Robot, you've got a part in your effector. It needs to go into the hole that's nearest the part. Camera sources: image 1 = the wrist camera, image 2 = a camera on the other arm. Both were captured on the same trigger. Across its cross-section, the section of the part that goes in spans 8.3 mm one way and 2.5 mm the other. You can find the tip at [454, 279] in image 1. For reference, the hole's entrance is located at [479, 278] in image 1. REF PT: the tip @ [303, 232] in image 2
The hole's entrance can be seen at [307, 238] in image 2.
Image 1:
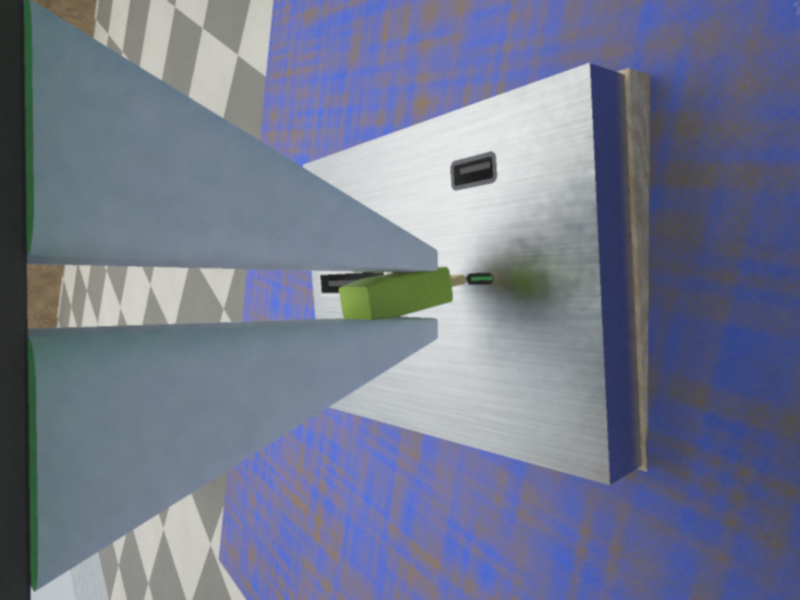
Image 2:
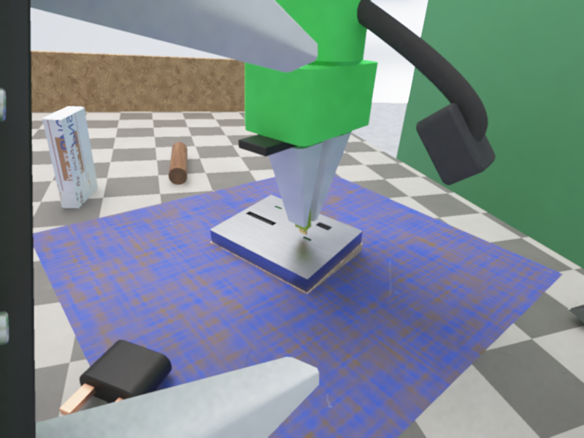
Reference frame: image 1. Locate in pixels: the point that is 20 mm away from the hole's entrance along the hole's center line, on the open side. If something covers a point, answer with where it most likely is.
[418, 285]

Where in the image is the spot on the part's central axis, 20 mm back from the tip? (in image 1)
[392, 294]

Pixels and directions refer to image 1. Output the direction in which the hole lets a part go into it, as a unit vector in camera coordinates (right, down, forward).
[0.76, -0.10, 0.64]

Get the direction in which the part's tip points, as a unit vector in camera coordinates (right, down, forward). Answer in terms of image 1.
[0.75, -0.19, 0.63]

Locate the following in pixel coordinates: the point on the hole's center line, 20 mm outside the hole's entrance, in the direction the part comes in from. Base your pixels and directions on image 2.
[307, 219]

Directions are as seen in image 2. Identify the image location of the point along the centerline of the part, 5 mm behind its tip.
[303, 228]

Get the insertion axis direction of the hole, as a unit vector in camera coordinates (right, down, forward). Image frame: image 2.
[0.00, 0.85, 0.53]

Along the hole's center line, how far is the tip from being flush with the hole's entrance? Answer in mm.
4.1 mm

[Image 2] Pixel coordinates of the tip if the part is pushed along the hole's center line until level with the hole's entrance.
[303, 236]

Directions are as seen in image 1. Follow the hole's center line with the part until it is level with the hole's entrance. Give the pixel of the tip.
[465, 278]

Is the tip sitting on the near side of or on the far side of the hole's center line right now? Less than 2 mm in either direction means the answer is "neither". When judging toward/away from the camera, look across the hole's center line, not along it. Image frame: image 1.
Far side

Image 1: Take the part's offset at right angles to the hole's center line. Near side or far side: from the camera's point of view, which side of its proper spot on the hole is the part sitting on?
Far side

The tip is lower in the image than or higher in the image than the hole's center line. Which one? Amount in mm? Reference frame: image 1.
0.5 mm higher

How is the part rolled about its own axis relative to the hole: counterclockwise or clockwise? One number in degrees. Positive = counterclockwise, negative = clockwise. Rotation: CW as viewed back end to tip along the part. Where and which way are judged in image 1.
0

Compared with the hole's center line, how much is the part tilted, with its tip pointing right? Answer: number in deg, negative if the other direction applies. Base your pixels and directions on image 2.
+3

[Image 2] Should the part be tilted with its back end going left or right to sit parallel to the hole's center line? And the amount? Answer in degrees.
3° right
